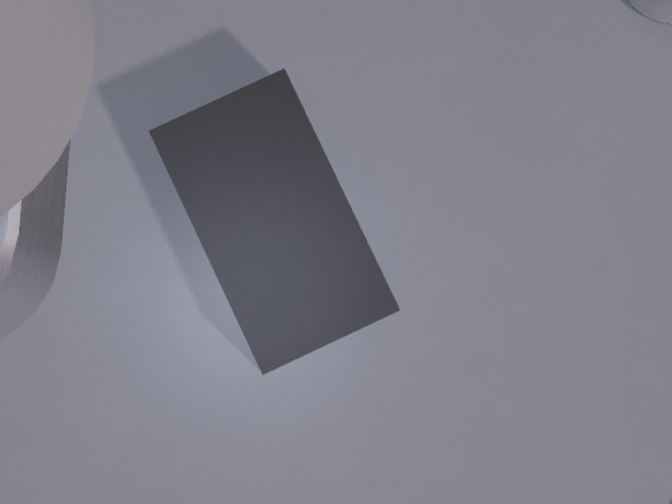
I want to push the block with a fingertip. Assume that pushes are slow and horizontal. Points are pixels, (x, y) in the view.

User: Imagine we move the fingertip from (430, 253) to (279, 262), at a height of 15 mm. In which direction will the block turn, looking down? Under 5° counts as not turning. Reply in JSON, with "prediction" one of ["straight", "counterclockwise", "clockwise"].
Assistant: {"prediction": "clockwise"}
